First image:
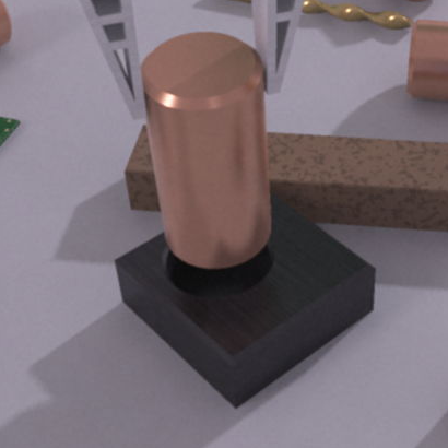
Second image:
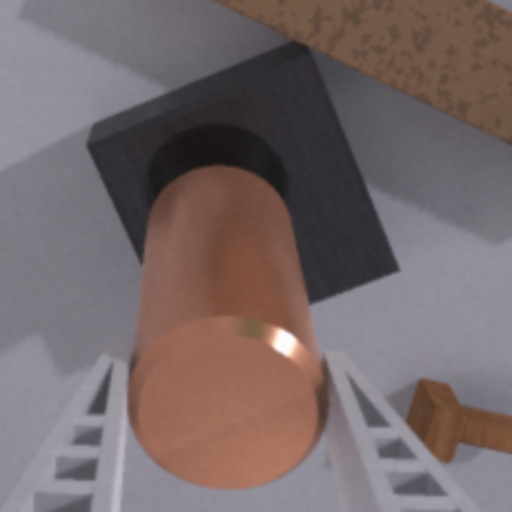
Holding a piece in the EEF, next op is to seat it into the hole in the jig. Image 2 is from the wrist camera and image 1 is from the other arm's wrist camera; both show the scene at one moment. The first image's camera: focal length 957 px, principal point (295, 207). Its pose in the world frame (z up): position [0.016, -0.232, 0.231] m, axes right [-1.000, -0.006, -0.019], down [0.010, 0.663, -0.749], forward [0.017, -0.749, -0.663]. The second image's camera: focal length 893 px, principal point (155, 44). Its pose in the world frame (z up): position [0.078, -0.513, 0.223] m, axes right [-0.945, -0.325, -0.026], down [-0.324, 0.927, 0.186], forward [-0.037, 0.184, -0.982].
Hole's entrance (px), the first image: (218, 257)
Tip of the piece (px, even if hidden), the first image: (218, 232)
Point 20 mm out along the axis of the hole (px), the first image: (213, 209)
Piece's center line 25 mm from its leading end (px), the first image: (212, 172)
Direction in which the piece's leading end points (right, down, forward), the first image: [0.02, 0.70, 0.72]
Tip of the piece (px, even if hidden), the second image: (218, 228)
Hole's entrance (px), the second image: (215, 194)
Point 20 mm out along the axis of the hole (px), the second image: (219, 227)
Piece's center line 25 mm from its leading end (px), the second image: (221, 286)
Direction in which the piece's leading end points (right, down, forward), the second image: [0.05, -0.26, 0.97]
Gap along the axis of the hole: 13.2 mm
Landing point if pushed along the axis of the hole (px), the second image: (216, 207)
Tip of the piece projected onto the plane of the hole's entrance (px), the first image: (221, 263)

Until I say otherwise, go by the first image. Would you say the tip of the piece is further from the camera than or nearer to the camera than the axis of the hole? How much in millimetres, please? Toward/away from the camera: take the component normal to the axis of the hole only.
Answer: Nearer, 3.0 mm

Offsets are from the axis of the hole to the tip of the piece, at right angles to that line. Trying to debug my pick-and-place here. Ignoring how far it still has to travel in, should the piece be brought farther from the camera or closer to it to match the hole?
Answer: Farther

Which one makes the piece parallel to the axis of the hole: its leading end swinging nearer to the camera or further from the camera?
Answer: Nearer

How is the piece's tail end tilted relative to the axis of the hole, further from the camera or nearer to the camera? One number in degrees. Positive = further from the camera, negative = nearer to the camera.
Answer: -4

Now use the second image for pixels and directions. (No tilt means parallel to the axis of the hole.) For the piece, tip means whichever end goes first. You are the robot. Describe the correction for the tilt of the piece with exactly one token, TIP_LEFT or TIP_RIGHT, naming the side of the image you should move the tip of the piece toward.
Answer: TIP_LEFT

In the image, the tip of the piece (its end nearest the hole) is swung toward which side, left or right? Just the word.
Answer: right
